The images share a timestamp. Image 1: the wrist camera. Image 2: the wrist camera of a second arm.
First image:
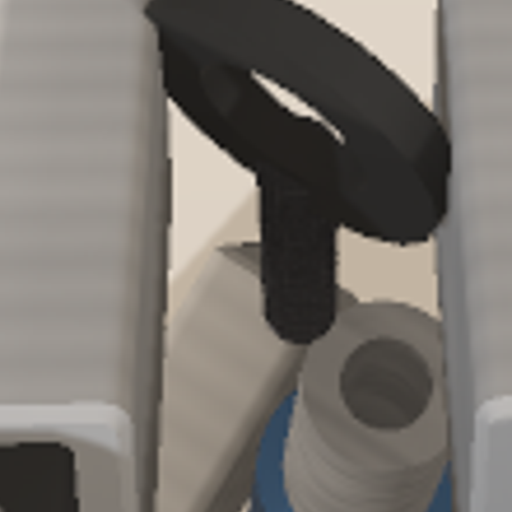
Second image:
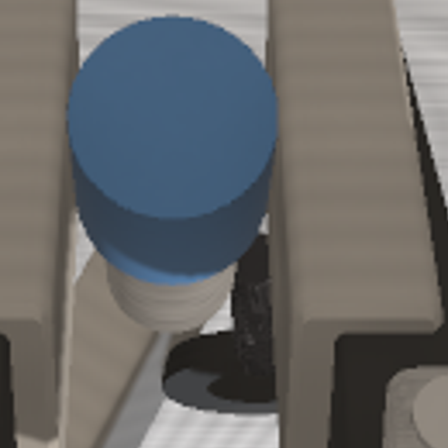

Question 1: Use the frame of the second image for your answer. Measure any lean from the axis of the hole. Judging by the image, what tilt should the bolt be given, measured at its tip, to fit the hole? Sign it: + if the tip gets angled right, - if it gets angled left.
3°
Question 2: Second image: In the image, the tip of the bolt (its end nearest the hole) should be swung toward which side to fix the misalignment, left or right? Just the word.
right
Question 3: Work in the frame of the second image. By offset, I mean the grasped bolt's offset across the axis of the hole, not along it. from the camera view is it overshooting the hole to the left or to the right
to the right
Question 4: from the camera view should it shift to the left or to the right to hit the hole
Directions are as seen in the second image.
to the left
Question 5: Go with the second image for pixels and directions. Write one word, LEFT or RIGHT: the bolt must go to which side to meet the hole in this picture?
LEFT
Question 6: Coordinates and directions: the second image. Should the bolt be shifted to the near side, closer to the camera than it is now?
Yes
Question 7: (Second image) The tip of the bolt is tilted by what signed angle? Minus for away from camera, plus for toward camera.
-2°
